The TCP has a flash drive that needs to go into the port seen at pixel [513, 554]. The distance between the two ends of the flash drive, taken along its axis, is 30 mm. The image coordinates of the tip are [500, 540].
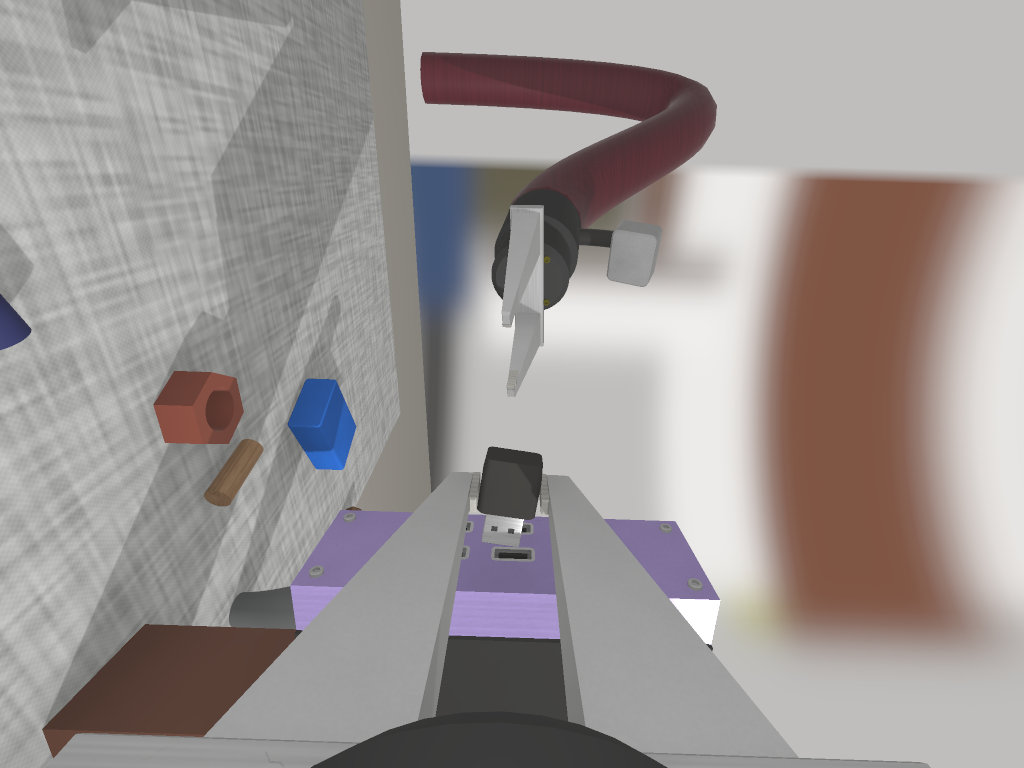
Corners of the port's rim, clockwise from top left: [494, 548], [531, 549], [531, 559], [494, 558]
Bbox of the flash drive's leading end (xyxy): [481, 533, 518, 547]
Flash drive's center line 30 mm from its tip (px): [514, 457]
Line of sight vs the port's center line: 52°
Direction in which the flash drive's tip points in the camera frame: [-0.15, 0.94, 0.29]
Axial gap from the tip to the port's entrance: 0.007 m
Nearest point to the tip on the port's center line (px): [513, 535]
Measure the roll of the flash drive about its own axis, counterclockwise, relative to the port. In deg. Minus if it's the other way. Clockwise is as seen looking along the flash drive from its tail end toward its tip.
0
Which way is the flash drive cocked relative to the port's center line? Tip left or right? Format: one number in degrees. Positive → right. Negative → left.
-7
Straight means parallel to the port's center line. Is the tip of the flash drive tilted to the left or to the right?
The tip is tilted to the left.
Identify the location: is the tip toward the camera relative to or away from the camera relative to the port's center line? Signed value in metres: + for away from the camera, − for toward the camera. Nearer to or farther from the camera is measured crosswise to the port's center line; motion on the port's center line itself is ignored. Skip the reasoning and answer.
-0.003
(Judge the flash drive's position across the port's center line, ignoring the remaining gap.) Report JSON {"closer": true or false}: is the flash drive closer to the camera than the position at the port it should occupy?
{"closer": true}
